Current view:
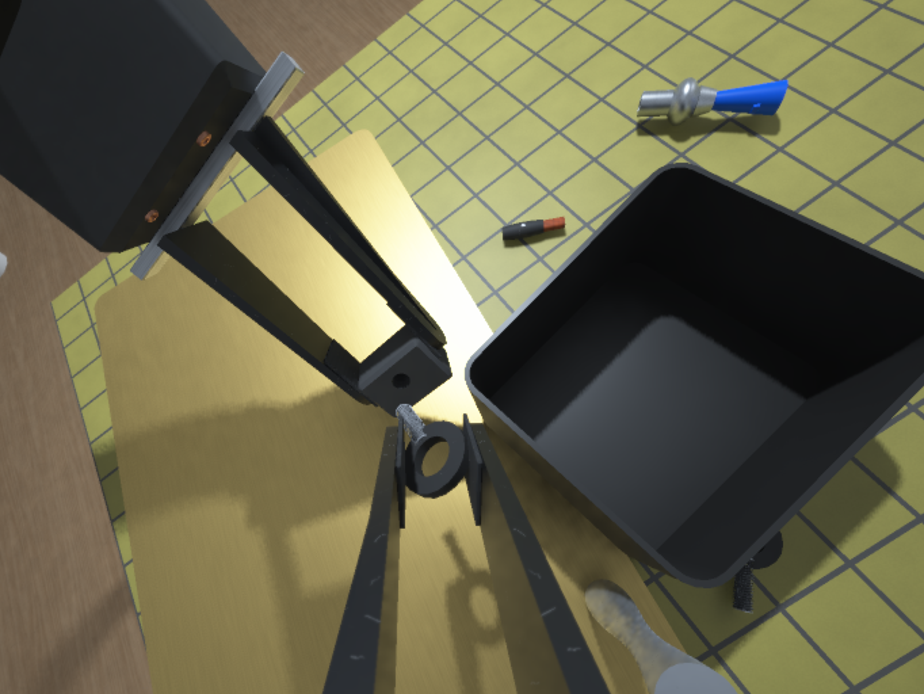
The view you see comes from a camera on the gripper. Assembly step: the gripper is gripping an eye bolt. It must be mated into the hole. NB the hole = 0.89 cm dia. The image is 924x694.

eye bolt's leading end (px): (403, 410)
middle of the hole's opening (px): (401, 381)
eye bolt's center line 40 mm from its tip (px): (442, 469)
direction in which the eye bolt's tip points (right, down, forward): [-0.37, -0.50, 0.79]
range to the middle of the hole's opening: 18.3 cm
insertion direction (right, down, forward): [-0.08, -0.61, 0.78]
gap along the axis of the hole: 20 mm
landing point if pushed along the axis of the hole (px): (401, 384)
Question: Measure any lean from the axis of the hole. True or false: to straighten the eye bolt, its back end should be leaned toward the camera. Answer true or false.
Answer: false
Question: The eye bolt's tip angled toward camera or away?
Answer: away
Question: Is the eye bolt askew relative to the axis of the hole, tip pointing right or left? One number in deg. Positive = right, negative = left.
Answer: -17
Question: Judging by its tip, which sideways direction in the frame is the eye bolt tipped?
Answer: Left
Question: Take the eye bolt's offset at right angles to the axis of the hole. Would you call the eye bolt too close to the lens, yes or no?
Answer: No
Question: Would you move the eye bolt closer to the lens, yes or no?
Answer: Yes
